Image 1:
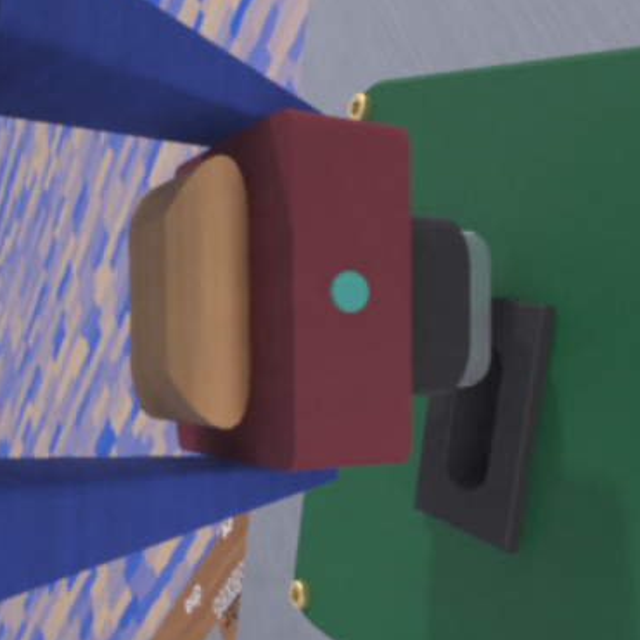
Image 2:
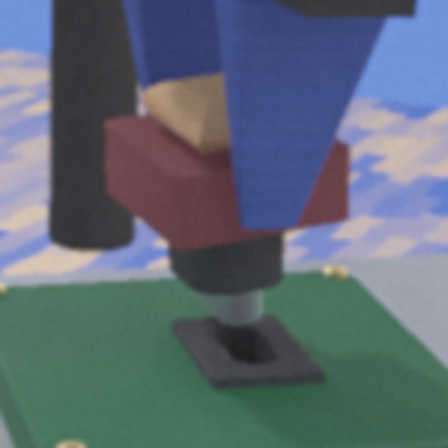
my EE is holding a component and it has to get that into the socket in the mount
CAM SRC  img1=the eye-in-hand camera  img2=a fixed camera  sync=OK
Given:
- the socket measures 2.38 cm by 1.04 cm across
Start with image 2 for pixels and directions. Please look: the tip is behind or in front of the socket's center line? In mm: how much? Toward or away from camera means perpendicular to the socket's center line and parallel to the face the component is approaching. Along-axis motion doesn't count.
15.9 mm behind
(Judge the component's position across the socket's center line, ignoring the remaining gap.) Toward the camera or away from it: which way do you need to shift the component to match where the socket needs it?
Toward
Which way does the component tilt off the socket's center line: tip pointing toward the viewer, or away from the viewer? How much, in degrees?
4° away
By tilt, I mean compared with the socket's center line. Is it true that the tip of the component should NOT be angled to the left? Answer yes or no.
no
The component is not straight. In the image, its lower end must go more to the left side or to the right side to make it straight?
left
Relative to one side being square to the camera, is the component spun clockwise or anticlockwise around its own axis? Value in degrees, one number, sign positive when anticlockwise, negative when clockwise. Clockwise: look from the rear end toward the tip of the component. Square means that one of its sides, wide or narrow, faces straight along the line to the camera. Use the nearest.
+24
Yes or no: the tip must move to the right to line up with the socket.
yes
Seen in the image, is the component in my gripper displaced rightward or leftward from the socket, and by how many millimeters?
Leftward, 4.8 mm
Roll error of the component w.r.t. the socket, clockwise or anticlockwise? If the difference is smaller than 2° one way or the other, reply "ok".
anticlockwise
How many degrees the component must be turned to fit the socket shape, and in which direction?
10° clockwise
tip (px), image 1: (471, 309)
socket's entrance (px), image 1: (472, 415)
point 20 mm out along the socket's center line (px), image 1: (367, 413)
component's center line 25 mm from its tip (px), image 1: (327, 304)
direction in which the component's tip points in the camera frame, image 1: [0.84, -0.02, 0.55]
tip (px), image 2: (225, 305)
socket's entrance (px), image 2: (245, 344)
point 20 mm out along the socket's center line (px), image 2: (250, 256)
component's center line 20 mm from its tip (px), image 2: (225, 221)
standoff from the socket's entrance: 3.1 mm
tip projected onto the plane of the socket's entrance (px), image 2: (225, 318)
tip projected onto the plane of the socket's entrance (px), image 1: (486, 311)
